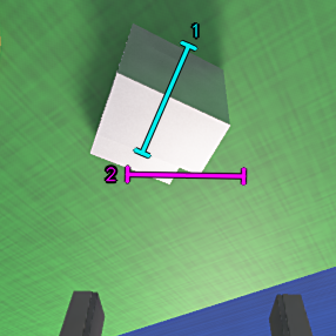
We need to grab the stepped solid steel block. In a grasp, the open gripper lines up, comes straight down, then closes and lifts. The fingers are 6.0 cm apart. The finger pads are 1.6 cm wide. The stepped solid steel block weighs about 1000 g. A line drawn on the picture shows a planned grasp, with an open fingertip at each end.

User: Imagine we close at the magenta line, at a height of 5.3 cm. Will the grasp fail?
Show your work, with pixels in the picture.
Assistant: Open fingertips: (127, 174) and (243, 176)
Way in: clear.
The fingers overlap it by 0.5 cm from their tips.
They meet a corner or a slope.
That's too steep for friction to hold.
Answer: Yes.
